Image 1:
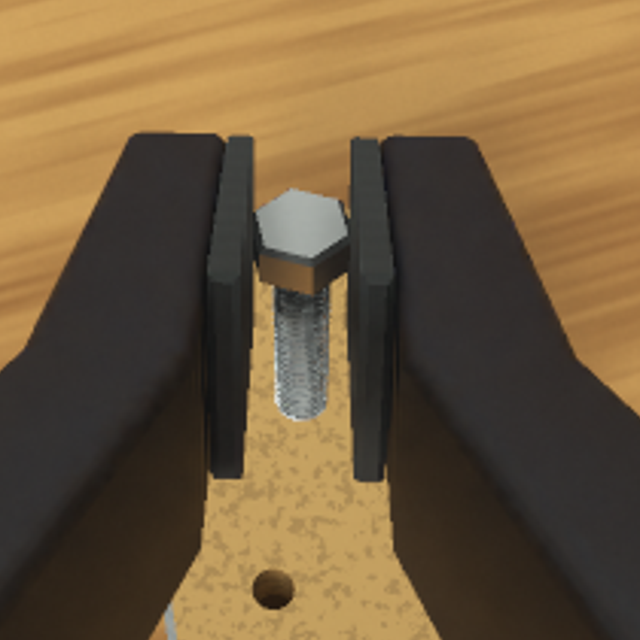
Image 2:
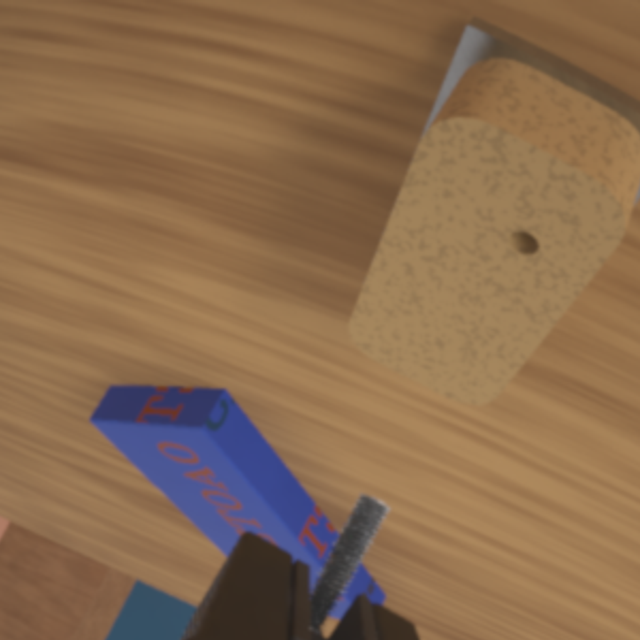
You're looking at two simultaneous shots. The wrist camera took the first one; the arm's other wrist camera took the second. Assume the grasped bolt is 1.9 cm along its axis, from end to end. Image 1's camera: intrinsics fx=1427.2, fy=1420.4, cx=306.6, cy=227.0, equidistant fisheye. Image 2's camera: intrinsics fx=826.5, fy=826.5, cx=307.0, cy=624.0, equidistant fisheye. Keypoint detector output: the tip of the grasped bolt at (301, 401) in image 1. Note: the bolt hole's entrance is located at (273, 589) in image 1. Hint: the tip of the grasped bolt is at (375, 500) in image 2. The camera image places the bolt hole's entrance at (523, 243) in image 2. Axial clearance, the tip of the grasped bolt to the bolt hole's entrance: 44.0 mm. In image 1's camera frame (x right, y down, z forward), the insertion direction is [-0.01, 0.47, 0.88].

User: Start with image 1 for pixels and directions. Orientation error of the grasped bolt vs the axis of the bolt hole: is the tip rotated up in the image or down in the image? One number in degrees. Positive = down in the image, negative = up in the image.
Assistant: 15
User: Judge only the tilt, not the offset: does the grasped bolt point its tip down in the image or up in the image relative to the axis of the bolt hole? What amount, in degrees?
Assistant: 15° down
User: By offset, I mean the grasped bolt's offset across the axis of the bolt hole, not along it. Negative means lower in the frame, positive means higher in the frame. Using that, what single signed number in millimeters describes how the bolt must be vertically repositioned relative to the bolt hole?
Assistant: -3.9 mm
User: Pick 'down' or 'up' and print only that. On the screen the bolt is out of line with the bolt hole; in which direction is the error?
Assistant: up
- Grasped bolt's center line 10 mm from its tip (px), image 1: (301, 316)
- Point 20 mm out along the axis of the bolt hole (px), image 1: (270, 537)
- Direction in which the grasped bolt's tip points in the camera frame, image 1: [0.00, 0.68, 0.73]
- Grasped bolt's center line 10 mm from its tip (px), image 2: (334, 577)
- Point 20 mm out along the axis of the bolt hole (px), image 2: (478, 345)
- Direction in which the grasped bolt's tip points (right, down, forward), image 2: [0.47, -0.88, 0.00]
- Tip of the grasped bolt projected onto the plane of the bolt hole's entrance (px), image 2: (494, 246)
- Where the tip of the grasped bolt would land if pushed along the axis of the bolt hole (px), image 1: (299, 553)
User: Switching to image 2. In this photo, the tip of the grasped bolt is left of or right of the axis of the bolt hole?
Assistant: Left
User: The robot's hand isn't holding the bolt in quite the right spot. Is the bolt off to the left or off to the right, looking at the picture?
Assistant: It's off to the left.
